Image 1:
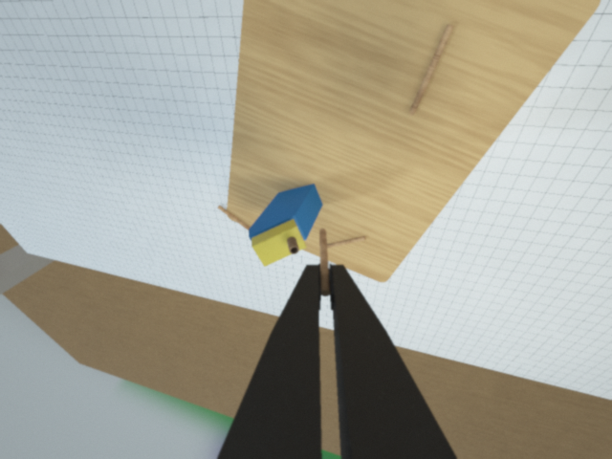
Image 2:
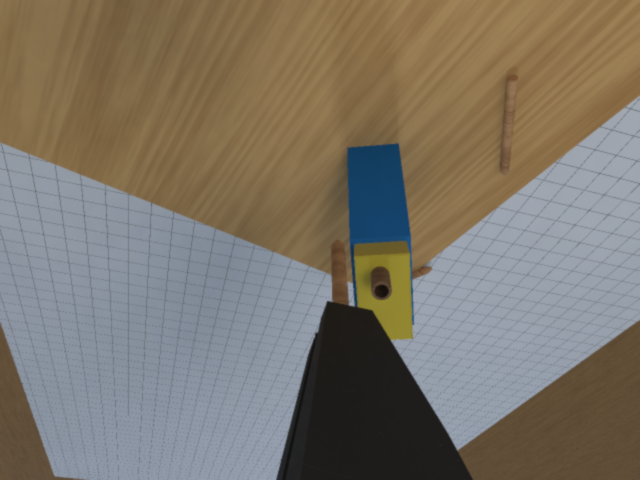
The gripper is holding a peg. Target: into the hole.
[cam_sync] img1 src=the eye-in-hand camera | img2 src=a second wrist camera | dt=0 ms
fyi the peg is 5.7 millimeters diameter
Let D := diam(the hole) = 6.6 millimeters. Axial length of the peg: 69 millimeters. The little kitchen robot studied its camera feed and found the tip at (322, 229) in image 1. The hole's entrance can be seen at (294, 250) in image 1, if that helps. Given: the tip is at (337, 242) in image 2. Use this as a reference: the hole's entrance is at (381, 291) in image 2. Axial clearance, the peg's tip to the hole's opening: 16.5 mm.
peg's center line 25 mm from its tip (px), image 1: (323, 247)
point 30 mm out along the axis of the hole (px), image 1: (299, 268)
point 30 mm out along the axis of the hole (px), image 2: (384, 323)
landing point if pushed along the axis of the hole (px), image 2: (339, 229)
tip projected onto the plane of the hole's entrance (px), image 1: (318, 221)
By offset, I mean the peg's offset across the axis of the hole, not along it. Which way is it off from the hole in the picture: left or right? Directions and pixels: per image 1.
Right
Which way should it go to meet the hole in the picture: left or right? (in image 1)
Left
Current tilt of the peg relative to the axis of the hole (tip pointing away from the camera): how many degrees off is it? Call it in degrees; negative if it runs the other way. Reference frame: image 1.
-4
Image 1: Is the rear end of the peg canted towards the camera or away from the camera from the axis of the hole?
away
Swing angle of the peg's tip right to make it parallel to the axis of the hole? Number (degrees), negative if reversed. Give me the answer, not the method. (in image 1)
-14
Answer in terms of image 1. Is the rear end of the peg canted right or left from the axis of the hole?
left
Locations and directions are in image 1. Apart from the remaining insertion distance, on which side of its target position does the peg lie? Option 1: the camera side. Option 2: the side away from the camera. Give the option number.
1
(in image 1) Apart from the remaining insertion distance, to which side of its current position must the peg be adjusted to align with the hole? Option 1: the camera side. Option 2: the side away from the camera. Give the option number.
2
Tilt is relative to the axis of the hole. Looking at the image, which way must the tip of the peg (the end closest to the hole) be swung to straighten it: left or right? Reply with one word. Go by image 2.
right
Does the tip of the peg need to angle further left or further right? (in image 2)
Further right
